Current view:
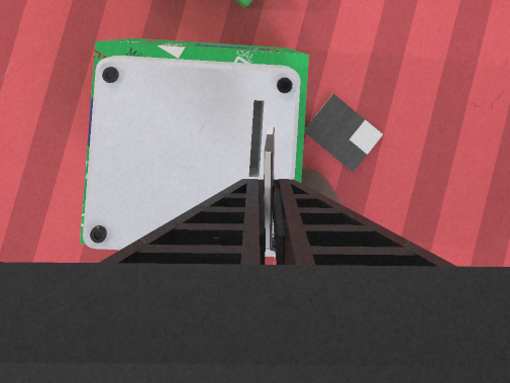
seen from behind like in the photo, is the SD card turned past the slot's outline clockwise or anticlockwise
anticlockwise
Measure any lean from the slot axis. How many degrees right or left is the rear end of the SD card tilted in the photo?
5.2° left.
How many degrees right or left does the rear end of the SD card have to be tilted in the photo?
5.2° right.
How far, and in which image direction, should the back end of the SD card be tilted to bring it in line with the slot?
5.2° to the right
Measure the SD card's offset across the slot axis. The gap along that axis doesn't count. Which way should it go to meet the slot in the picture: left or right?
Left
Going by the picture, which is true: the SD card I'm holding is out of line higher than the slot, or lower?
lower
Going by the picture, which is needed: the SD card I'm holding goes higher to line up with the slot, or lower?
higher
